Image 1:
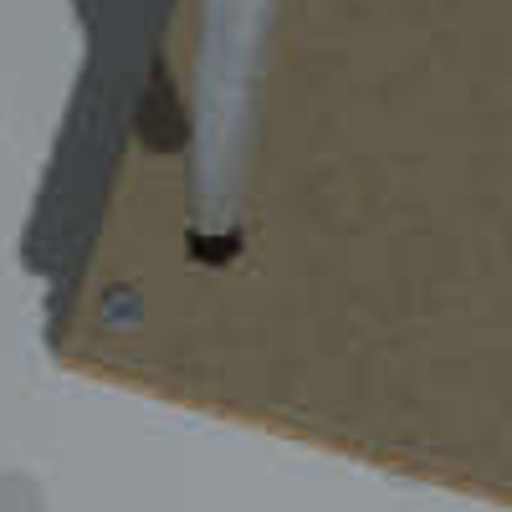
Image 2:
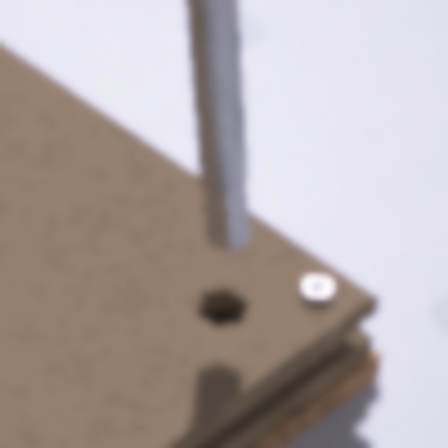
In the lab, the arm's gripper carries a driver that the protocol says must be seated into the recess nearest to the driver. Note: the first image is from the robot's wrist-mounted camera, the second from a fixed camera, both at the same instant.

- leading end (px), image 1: (212, 213)
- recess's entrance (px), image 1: (212, 236)
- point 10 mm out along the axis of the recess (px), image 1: (211, 215)
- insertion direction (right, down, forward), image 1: [-0.06, 0.14, 0.99]
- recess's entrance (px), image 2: (222, 307)
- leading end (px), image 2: (228, 236)
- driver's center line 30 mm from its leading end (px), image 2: (215, 48)
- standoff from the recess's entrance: 11 mm
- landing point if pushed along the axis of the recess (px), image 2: (221, 307)
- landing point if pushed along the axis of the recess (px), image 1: (213, 236)
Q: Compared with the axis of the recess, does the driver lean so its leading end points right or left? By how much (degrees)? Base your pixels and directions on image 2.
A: right, 6°
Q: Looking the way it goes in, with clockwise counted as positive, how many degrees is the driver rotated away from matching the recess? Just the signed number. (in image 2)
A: -18
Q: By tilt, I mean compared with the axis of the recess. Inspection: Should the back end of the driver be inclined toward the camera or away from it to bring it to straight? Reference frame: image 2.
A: The back end should be inclined 6° away from the camera.
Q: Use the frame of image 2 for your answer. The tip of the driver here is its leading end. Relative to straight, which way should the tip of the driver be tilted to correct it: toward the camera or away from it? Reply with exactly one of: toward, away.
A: toward
